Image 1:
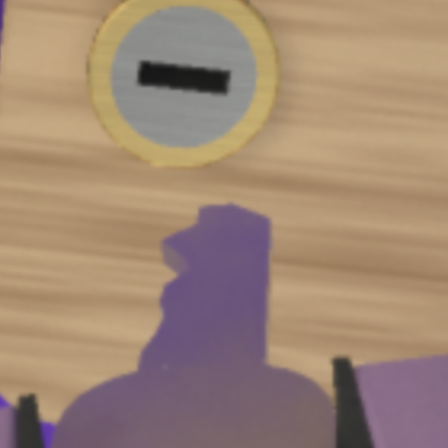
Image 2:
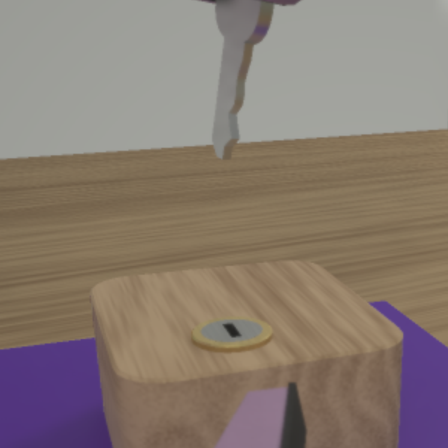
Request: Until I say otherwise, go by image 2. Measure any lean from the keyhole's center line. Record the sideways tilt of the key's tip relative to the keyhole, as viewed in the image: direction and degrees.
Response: Left, 10°
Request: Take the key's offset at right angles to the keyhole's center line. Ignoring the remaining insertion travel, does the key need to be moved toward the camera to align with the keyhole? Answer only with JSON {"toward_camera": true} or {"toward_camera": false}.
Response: {"toward_camera": true}
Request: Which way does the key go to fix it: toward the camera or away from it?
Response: Toward the camera, 0.7 mm.
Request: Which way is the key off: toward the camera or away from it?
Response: Away from the camera, 0.7 mm.
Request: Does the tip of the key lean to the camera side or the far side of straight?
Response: It leans to the far side, by 3°.
